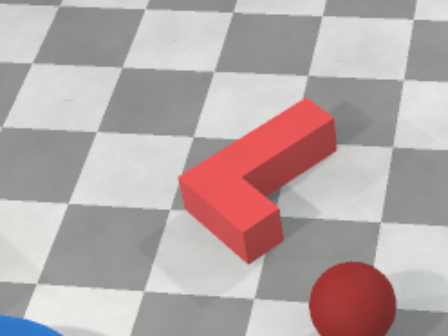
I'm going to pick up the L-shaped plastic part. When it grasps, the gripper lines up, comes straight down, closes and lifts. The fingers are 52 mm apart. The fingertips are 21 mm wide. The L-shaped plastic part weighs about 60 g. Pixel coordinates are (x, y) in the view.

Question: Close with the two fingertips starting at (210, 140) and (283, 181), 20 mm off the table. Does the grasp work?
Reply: Yes
